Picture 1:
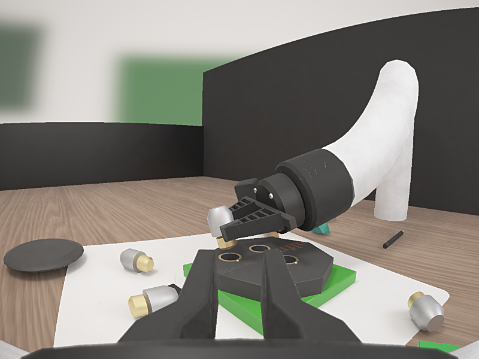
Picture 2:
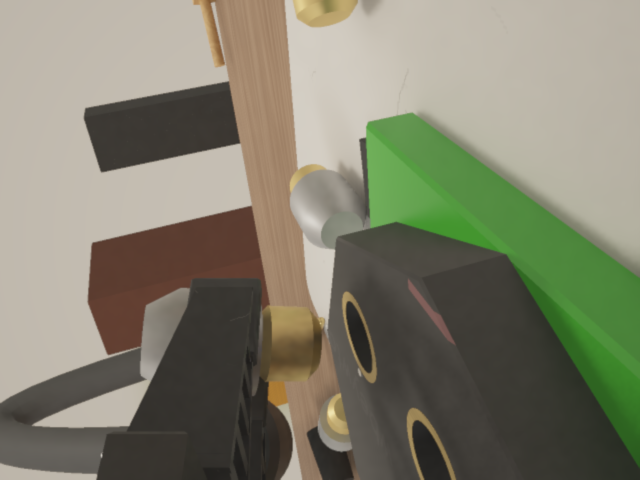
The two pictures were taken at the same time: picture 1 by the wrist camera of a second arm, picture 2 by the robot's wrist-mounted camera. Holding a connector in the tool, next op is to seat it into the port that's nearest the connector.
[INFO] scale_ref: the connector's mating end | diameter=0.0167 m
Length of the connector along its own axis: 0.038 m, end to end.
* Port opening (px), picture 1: (230, 256)
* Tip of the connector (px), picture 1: (228, 247)
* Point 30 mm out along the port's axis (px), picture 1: (230, 226)
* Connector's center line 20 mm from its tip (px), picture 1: (222, 226)
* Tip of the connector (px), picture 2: (315, 344)
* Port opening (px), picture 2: (358, 336)
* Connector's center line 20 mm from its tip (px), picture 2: (228, 342)
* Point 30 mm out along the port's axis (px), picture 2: (230, 374)
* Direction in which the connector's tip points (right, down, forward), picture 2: [0.97, 0.06, 0.22]
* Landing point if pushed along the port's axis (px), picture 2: (355, 332)
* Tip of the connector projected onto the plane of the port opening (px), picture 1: (228, 257)
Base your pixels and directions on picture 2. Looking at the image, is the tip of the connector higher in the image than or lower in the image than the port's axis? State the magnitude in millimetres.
1 mm higher
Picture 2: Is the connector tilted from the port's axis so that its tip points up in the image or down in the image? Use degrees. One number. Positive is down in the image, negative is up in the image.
16.8
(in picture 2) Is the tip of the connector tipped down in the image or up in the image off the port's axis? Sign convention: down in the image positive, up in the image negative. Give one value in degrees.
16.8
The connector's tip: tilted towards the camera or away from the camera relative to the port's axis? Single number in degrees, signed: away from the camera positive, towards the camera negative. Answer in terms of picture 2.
4.7
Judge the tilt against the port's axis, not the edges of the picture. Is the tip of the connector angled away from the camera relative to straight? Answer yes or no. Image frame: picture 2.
yes
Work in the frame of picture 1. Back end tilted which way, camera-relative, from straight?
Away from the camera.
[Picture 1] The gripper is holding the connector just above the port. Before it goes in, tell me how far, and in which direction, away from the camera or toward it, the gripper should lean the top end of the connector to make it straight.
7.6 degrees, toward the camera
